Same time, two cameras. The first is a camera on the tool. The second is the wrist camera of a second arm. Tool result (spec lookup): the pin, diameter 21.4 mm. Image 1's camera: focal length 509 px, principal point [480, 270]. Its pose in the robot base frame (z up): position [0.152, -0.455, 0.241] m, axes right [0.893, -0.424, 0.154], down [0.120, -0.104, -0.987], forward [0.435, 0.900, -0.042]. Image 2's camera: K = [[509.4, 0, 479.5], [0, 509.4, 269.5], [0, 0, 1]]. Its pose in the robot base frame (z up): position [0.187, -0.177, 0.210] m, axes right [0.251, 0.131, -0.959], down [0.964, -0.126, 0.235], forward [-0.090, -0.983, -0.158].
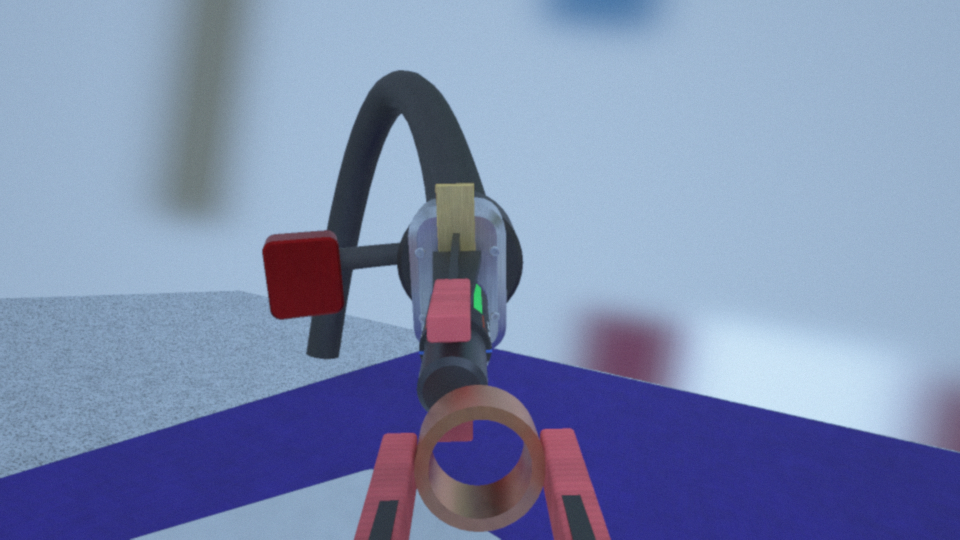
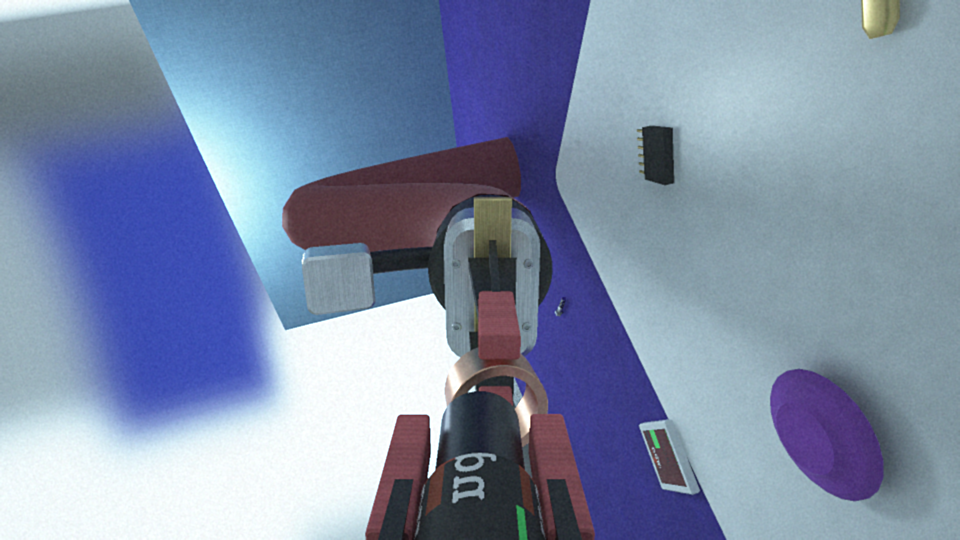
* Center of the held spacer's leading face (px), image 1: [477, 441]
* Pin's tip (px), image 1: [452, 392]
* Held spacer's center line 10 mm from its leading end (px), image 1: [479, 459]
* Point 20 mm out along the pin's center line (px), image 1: [449, 431]
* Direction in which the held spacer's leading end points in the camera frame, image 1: [-0.04, -0.10, 0.99]
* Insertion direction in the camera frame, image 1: [-0.02, -0.27, 0.96]
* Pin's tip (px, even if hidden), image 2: [479, 421]
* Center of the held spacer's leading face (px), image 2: [499, 412]
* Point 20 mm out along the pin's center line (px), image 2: [479, 384]
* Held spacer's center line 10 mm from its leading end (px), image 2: [493, 395]
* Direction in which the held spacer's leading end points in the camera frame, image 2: [0.17, 0.26, -0.95]
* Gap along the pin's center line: 16 mm
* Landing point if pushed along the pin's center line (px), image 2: [501, 443]
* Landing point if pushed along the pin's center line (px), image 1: [477, 410]
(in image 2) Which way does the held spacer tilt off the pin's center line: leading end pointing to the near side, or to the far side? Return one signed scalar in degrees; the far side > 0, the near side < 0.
-1
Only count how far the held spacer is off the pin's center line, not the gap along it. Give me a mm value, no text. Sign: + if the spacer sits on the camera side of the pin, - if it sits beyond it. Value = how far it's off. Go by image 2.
-7
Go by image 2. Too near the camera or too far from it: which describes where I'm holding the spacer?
Too far from it.
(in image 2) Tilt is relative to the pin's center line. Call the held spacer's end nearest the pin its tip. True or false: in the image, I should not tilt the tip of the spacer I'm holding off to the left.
False
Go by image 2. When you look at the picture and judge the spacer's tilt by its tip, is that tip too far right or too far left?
The tip is too far right.
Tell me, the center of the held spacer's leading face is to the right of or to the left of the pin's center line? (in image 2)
Right
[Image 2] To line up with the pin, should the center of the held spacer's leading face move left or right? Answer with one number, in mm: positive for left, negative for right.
+6
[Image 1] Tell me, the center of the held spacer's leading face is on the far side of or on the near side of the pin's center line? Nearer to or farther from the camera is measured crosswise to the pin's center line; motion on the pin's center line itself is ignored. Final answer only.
Far side
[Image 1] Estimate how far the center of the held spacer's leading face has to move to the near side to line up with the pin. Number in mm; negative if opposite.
+6
